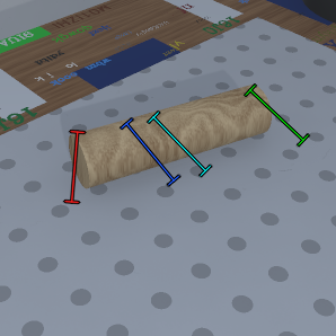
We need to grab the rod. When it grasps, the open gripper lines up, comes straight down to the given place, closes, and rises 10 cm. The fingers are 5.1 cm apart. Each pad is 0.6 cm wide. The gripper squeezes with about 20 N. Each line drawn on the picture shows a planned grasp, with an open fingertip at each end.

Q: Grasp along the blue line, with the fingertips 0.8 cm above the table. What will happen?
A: It's held firmly, and lifts cleanly.
